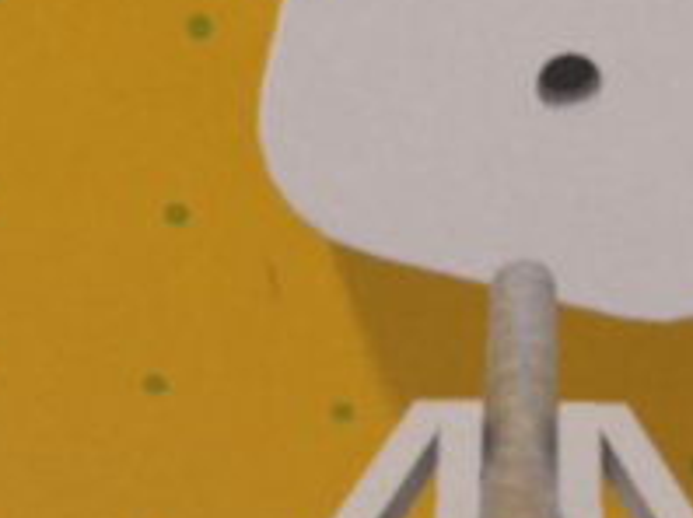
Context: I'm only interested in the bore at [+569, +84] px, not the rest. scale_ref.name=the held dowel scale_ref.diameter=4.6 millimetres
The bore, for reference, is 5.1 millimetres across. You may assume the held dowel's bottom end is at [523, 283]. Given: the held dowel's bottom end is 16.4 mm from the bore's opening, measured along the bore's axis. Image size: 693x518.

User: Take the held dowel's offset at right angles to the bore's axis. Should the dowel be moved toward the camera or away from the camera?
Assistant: toward the camera

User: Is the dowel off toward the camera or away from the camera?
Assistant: away from the camera
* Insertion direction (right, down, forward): [-0.06, -0.47, 0.88]

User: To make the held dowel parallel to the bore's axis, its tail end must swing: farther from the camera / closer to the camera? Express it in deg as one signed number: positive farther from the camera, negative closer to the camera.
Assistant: -2
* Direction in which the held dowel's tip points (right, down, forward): [0.00, -0.51, 0.86]

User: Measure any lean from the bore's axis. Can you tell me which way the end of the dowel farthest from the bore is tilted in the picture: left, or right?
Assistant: Left

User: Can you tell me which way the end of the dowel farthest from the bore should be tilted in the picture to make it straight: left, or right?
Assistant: Right
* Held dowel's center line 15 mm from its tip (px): [520, 397]
